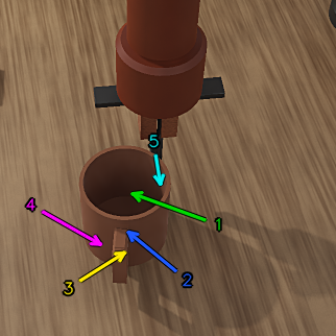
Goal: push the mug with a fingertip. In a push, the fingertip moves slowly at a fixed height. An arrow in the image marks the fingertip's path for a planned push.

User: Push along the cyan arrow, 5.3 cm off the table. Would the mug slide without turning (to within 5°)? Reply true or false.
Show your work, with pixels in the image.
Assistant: The push goes from (155, 155) to (160, 184).
In the image, it goes mostly down.
The center of mass is at (124, 216). Projected to the push's height, it's at (124, 203).
The push's line passes right of the center of mass.
Pushing down, right of the center of mass, turns it clockwise.
Answer: false
